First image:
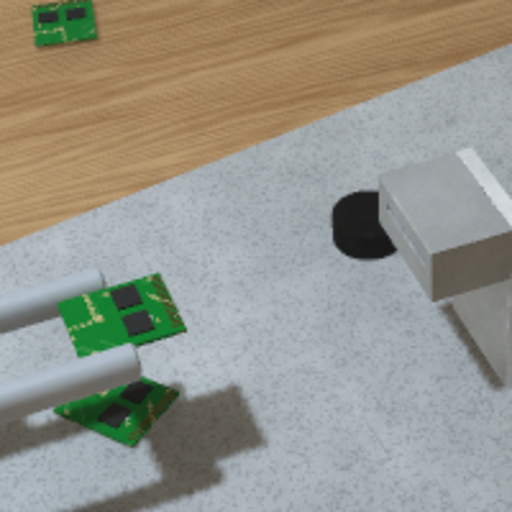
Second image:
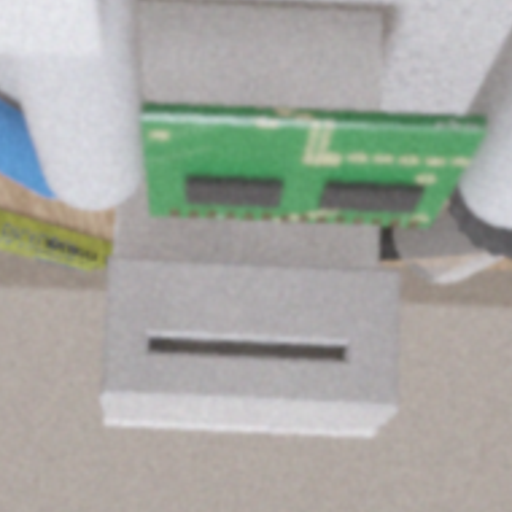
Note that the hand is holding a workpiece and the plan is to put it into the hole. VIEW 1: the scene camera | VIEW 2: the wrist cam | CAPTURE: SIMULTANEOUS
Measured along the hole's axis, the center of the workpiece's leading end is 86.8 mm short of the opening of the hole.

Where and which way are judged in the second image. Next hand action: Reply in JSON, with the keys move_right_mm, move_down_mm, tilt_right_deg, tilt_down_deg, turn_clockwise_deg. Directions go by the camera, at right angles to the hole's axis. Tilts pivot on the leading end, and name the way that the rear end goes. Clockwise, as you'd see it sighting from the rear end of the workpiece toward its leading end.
{"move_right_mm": -0.3, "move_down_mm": 1.2, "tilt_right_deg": 1, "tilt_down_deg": 0, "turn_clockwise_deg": 0}
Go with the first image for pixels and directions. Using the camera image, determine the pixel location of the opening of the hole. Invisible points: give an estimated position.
(404, 233)
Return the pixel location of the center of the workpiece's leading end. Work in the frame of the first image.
(173, 301)
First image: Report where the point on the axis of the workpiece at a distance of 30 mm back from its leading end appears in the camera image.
(89, 326)
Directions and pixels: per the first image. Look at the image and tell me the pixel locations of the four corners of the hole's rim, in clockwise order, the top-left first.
(387, 204), (422, 257), (422, 263), (387, 209)
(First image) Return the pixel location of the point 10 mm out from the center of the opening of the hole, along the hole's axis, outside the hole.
(378, 240)
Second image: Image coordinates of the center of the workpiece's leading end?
(289, 215)
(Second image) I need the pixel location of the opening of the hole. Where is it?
(247, 347)
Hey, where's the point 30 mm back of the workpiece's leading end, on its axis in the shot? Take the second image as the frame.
(308, 138)
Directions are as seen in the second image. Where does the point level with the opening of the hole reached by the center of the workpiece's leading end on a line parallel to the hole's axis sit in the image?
(249, 340)
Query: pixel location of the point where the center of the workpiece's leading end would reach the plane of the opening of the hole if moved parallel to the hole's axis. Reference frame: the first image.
(404, 235)
